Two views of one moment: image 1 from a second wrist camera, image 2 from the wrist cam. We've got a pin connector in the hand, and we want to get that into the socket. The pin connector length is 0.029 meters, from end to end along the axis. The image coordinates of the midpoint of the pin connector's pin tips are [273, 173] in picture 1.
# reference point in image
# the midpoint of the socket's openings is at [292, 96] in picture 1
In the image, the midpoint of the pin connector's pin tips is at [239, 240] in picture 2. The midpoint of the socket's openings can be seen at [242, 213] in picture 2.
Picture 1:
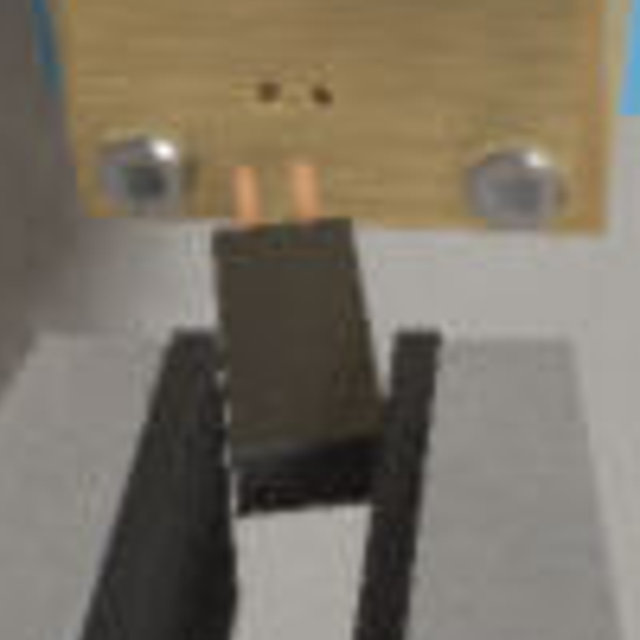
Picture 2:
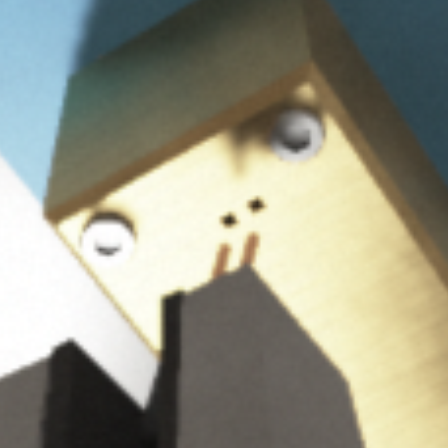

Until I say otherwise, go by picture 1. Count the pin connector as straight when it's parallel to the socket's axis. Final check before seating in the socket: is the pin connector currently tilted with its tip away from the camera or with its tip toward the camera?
It is tilted with its tip 7° away from the camera.

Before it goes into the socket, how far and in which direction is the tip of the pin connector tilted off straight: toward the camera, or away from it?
7° away from the camera

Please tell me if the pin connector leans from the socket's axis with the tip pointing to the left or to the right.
left
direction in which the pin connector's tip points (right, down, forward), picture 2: [0.21, -0.53, 0.82]
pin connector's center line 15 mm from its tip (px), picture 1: [291, 319]
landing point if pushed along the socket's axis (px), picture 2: [237, 207]
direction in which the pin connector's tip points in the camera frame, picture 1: [-0.16, -0.60, 0.79]
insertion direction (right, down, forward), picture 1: [0.10, -0.64, 0.77]
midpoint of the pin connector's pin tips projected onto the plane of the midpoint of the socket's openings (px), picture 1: [294, 109]
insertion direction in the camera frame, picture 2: [0.01, -0.38, 0.92]

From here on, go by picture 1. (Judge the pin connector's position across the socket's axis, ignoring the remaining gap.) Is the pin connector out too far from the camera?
Yes

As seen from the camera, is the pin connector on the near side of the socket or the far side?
far
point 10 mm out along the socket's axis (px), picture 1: [261, 189]
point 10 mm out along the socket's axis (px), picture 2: [245, 261]
